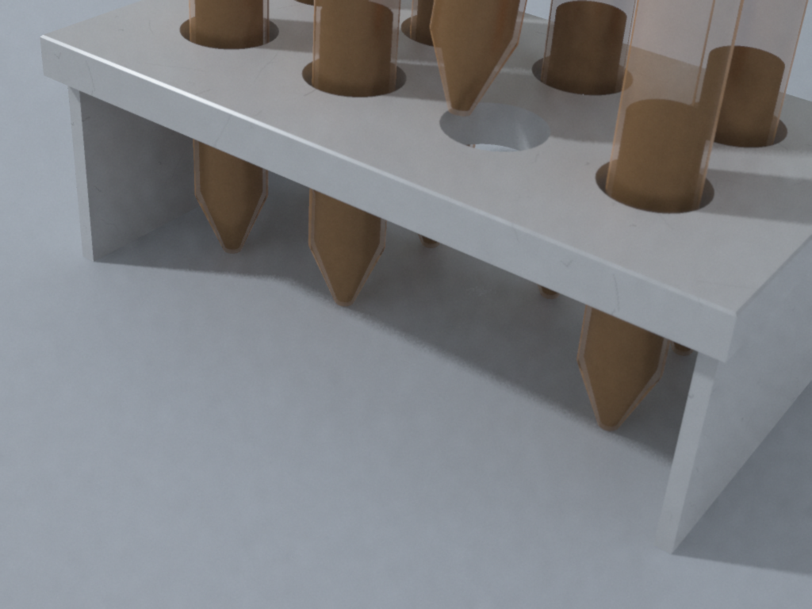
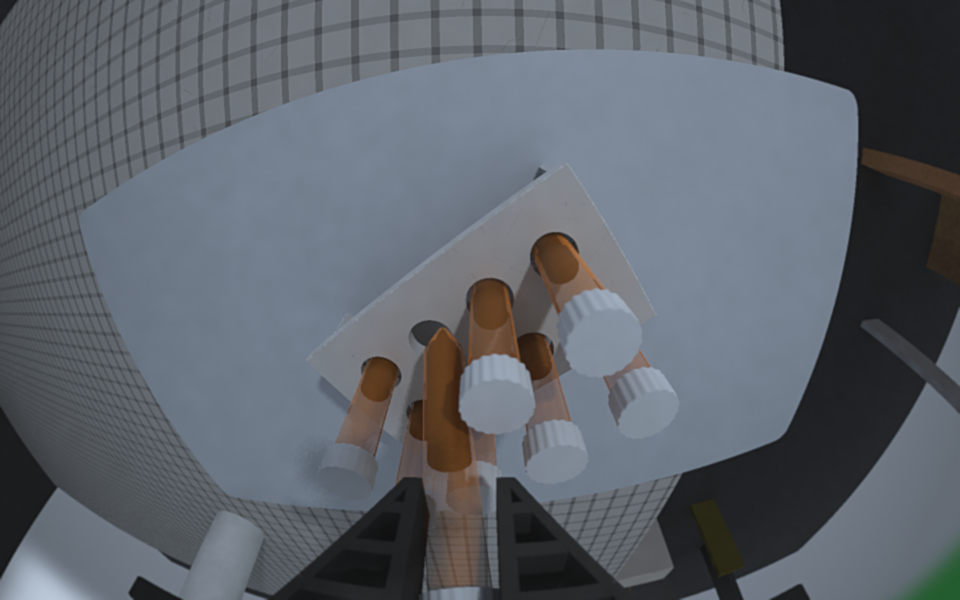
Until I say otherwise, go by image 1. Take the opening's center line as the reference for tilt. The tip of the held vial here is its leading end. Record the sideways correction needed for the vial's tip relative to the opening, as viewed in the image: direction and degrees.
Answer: Right, 5°

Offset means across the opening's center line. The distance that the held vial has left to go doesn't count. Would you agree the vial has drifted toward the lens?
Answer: No

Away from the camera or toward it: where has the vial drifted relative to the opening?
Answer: Away from it

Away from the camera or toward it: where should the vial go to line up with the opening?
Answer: Toward it

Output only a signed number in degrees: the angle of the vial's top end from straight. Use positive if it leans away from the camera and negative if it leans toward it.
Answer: 8

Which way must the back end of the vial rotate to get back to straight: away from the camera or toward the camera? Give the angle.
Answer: Toward the camera, 8°

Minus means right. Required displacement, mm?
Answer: -5.9 mm
